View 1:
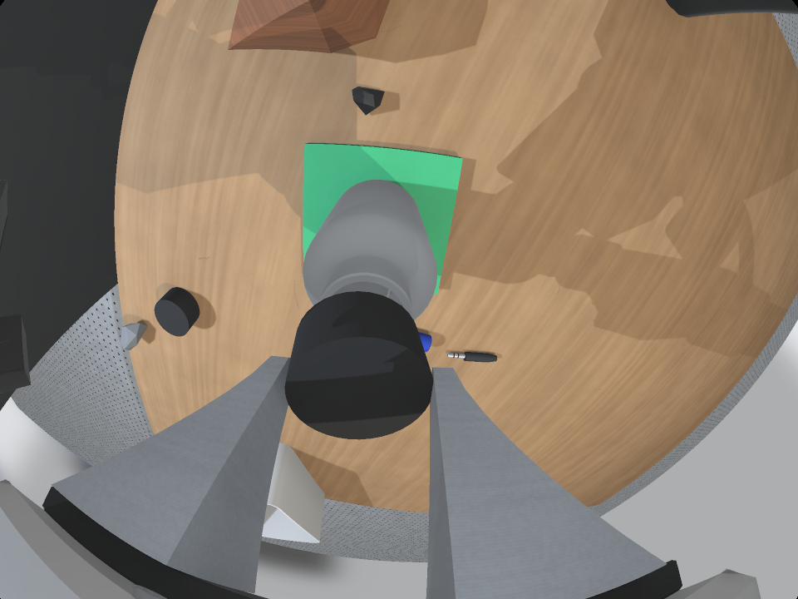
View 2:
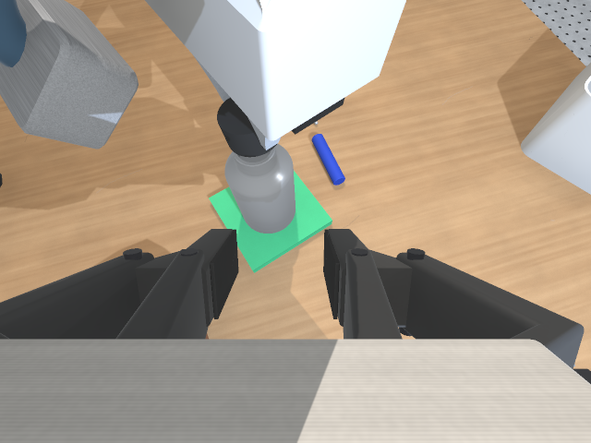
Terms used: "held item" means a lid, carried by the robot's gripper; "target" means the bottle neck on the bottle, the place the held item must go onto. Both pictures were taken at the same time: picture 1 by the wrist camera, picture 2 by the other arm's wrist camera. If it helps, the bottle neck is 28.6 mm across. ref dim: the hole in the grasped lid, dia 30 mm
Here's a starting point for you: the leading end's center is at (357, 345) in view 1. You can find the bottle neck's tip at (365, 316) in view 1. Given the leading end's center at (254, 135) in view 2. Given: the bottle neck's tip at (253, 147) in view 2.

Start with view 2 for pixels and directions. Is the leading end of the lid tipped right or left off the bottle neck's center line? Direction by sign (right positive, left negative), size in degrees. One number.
4

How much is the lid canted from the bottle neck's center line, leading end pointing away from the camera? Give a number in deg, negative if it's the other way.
-5

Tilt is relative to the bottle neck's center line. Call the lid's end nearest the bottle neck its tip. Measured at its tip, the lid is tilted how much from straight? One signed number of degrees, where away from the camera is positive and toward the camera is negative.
-5°

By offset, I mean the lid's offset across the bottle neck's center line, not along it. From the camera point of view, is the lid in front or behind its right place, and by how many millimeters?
In front, 0.6 mm

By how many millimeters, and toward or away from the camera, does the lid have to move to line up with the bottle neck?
0.6 mm away from the camera.

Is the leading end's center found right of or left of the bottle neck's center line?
right
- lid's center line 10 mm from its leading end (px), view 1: (358, 370)
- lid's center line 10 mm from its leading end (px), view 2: (250, 123)
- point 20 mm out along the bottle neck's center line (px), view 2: (248, 126)
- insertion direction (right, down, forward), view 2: [0.03, 0.40, 0.92]
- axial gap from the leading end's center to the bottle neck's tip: 11.6 mm
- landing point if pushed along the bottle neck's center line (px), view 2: (257, 147)
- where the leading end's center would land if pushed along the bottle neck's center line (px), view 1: (360, 320)

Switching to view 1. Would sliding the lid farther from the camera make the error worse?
Yes
